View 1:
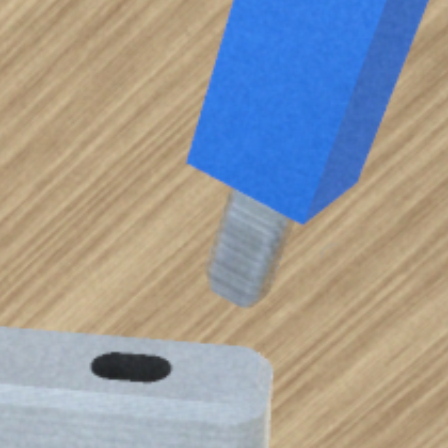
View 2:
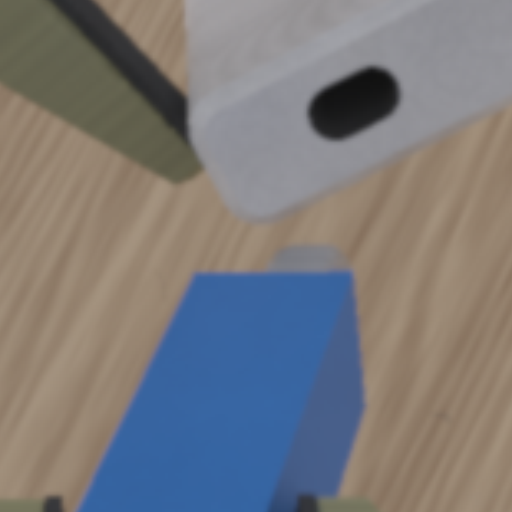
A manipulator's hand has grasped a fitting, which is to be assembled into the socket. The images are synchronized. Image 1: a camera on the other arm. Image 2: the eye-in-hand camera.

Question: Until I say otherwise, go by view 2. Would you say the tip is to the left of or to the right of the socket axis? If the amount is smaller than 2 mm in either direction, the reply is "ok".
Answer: Left
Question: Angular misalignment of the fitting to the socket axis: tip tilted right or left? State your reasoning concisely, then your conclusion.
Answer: Tip at (313, 259)
30 mm back along its center line: (246, 427)
If it were straight, that would be at (336, 398)
The difference has a component of 95.6 px left
At about 12.38 px/mm, that's 95.6 / 12.38 = 7.7 mm
Its tail end leans asin(7.7 / 30) = 15° that way, so its tip points right
Answer: Right
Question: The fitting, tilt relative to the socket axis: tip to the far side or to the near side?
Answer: Near side
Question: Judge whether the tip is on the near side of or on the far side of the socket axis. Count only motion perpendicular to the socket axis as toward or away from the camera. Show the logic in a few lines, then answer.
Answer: View 2: tip at (313, 259), socket at (354, 103)
View 1: tip at (232, 293), socket at (131, 367)
Let g be the gap along the axis, d the offset away from view 2's camera, and s the offset to the right in view 2
s ≈ -6.6 mm
In view 2 it looks 12.7 mm out along the axis: 0.31 g + 0.95 d + 0.05 s = 12.7
In view 1 it looks 7.9 mm out along the axis: 0.84 g + 0.49 d + 0.25 s = 7.9
Solving: g = 4.2 mm, d = 12.4 mm
Answer: Far side
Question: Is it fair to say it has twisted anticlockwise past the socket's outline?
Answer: No
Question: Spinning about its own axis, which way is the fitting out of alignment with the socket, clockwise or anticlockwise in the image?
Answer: It's out clockwise.
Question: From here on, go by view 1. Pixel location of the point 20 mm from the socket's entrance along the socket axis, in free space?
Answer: (126, 197)
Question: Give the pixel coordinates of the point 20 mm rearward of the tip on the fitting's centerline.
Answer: (287, 132)
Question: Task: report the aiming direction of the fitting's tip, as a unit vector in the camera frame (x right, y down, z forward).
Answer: [-0.24, 0.71, 0.66]
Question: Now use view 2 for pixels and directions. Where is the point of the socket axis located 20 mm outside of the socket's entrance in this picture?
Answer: (373, 177)
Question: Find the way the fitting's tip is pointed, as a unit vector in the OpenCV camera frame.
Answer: [0.21, -0.58, 0.79]
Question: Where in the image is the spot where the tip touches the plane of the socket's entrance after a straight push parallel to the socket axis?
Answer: (310, 244)
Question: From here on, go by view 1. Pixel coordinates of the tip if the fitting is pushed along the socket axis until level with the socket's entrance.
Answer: (231, 324)
